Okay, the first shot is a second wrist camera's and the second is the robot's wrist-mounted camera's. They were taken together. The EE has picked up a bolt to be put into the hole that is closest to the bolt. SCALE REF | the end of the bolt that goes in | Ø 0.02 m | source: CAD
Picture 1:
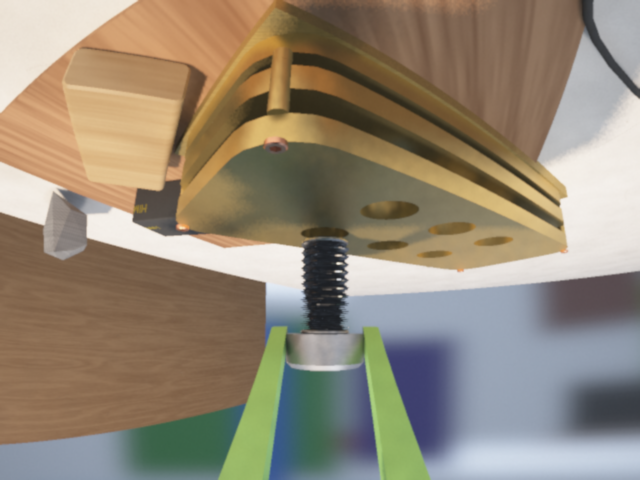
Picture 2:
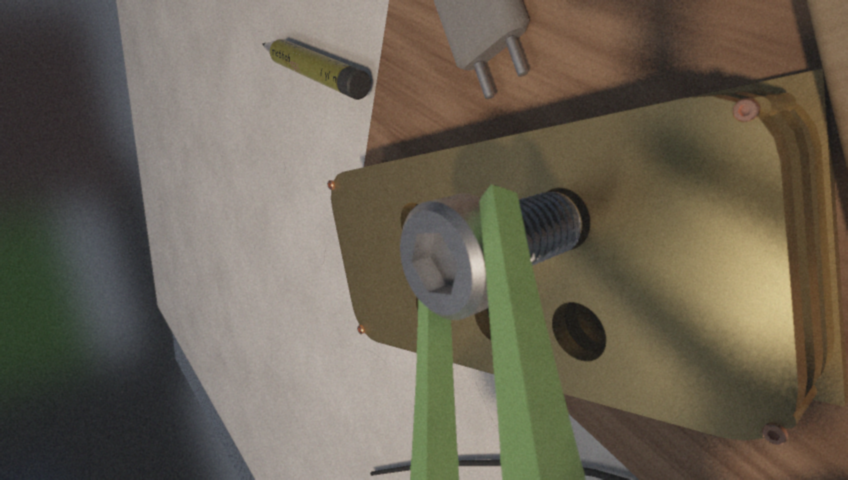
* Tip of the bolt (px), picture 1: (325, 241)
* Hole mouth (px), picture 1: (324, 233)
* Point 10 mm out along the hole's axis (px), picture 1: (324, 257)
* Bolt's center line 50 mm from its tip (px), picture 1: (325, 363)
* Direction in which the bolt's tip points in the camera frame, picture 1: [0.00, -0.97, 0.24]
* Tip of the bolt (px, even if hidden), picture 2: (555, 221)
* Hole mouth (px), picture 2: (561, 219)
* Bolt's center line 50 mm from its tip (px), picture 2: (437, 262)
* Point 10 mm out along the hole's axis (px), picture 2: (542, 225)
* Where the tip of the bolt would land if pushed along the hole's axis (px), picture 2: (561, 219)
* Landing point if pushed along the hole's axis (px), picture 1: (325, 233)

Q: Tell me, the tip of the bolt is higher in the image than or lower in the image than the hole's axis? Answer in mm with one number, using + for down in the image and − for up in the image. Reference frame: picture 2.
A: 0.1

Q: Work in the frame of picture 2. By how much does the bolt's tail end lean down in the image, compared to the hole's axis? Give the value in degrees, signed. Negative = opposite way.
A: 0

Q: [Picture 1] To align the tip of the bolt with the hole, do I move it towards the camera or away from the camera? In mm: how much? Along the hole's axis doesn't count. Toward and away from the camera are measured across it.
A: 0.0 mm

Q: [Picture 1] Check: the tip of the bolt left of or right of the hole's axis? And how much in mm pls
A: Right, 0.2 mm
